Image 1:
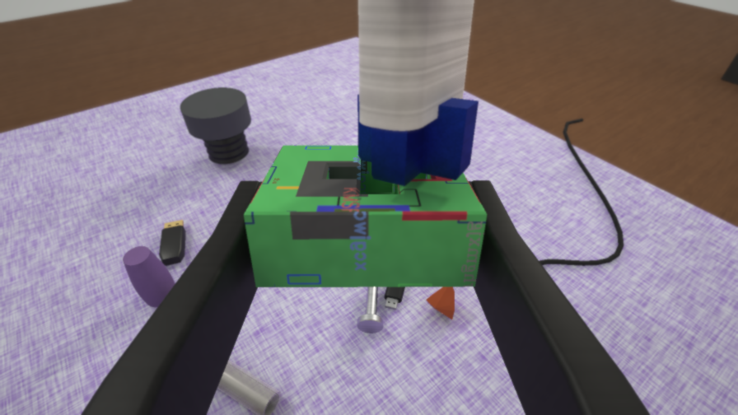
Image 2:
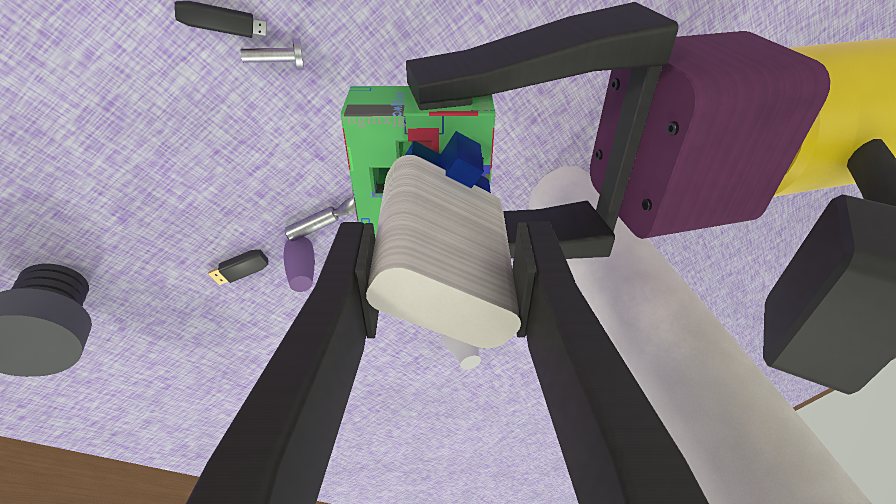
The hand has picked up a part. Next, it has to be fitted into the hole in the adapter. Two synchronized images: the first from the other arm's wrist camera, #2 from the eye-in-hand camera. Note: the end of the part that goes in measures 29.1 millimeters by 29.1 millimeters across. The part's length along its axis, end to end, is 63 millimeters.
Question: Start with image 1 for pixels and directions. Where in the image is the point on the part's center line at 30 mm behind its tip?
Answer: [419, 46]
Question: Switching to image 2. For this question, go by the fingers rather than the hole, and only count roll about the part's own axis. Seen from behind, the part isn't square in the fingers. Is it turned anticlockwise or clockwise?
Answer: clockwise
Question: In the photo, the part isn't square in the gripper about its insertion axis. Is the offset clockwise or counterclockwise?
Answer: Clockwise
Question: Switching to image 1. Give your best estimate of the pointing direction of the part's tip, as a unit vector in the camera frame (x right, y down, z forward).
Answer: [0.00, 0.88, 0.47]
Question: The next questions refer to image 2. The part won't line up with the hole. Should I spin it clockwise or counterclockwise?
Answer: Spin it 30.6° counterclockwise.
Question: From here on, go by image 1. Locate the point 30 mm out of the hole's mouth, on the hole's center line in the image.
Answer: [380, 66]
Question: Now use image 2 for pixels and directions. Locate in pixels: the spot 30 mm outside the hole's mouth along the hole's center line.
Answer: [412, 235]
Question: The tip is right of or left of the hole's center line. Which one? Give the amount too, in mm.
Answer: Right, 9.7 mm
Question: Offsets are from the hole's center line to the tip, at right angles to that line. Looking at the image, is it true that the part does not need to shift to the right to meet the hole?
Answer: Yes
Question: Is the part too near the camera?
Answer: Yes
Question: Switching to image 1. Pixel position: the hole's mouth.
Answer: [378, 170]
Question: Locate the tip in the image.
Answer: [412, 164]
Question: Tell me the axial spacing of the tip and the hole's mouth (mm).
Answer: 6.0 mm
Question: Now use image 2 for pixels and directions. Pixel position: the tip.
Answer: [445, 169]
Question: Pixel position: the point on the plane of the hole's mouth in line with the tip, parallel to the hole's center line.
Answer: [445, 160]
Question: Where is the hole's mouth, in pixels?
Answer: [416, 182]
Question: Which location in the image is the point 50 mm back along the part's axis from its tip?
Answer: [445, 272]
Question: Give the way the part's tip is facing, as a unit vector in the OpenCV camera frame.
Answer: [-0.01, -0.66, 0.75]
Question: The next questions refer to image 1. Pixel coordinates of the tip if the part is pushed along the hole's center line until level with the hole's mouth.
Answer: [411, 184]
